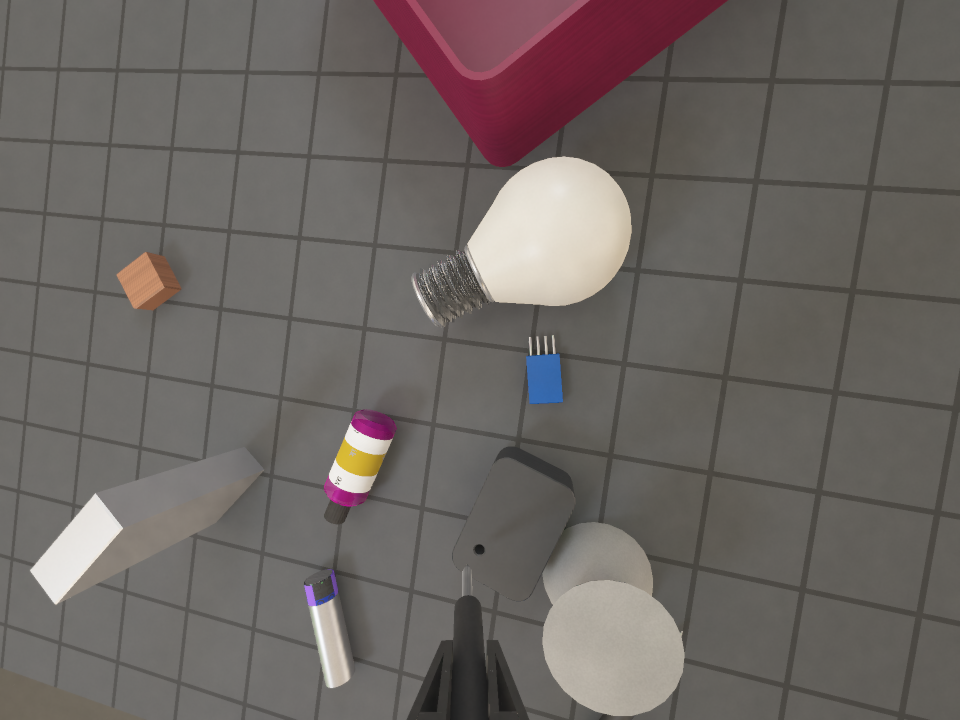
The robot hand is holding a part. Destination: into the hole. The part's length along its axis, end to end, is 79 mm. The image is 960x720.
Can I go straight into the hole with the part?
No. Tilt the part's back end 11.0° left and 6.1° away from the camera, pivoting on its tip. Shift the part 2.7 mm right and 2.9 mm towards the camera. Then push it straight in.
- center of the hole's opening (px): (479, 550)
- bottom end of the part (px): (467, 564)
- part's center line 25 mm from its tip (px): (467, 601)
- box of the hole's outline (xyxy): [474, 545, 484, 555]
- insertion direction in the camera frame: [0.17, -0.01, 0.98]

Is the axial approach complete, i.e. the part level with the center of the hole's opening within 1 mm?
no
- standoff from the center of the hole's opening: 8.9 mm
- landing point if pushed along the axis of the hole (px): (471, 553)
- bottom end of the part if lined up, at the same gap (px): (475, 561)
